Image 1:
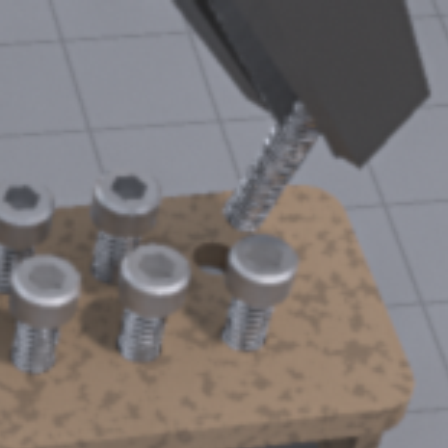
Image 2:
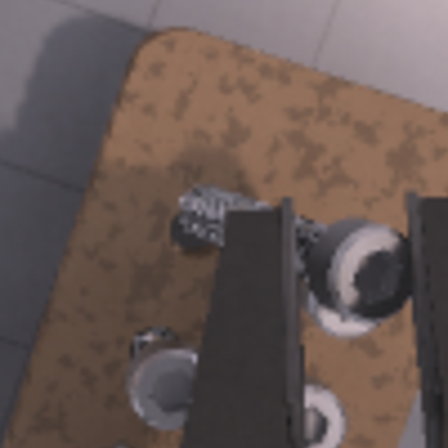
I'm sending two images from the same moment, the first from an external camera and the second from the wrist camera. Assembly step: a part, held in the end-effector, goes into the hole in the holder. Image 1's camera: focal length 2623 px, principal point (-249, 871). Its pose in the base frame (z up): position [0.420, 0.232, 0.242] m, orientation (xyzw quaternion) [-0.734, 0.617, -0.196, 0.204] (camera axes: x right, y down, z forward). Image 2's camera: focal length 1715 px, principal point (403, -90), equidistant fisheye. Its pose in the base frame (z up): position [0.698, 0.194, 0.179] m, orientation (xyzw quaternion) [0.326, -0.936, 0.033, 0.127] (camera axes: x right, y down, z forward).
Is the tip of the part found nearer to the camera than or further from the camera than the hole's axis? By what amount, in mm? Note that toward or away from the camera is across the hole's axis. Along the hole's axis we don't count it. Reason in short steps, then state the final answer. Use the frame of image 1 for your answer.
Image 1: tip at (242, 215), hole at (214, 258)
Image 2: tip at (202, 210), hole at (198, 231)
Let g be the gap along the axis, d the offset away from image 1's camera, and s the offset to the right in image 1
s ≈ 2.0 mm
In image 1 it looks 5.5 mm out along the axis: 0.73 g + 0.68 d = 5.5
In image 2 it looks -1.4 mm out along the axis: 0.25 g - 0.95 d - 0.2 s = -1.4
Solving: g = 5.3 mm, d = 2.4 mm
=> 2.4 mm further
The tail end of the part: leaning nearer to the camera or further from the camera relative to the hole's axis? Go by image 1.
Nearer
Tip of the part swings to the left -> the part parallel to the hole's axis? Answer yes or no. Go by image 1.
No
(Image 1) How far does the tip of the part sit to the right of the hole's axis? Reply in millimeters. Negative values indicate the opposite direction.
2.0
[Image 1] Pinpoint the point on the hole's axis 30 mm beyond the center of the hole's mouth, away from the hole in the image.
(265, 57)
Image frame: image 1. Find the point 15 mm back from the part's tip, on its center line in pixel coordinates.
(290, 142)
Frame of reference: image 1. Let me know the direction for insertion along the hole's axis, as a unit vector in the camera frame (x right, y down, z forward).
[-0.04, 0.54, 0.84]
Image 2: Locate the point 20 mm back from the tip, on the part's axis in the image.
(303, 248)
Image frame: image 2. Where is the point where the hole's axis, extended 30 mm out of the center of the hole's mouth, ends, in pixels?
(253, 308)
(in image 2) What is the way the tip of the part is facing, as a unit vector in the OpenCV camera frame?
[-0.51, 0.00, 0.86]
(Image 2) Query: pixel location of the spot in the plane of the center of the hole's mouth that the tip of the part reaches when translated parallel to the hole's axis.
(194, 199)
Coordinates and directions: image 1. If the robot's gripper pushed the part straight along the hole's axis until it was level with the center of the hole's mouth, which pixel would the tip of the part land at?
(234, 248)
